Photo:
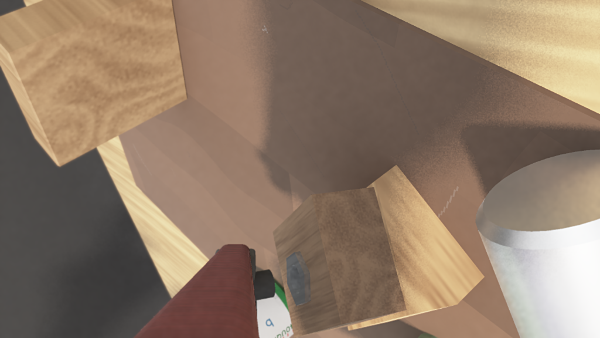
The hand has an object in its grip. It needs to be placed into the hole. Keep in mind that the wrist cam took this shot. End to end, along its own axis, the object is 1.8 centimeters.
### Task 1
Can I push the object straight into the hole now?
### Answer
Yes. It's lined up and straight, so push it straight in.
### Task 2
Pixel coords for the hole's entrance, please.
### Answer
(295, 279)
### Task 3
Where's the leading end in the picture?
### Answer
(270, 283)
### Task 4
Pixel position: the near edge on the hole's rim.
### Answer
(300, 278)
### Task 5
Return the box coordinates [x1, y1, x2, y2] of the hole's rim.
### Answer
[290, 265, 300, 293]
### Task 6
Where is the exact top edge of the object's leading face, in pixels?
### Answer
(268, 269)
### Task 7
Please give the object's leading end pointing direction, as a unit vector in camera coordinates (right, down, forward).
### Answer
[0.93, -0.10, 0.36]
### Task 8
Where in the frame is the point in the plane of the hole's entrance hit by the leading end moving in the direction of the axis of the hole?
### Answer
(295, 278)
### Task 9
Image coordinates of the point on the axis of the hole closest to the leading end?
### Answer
(270, 283)
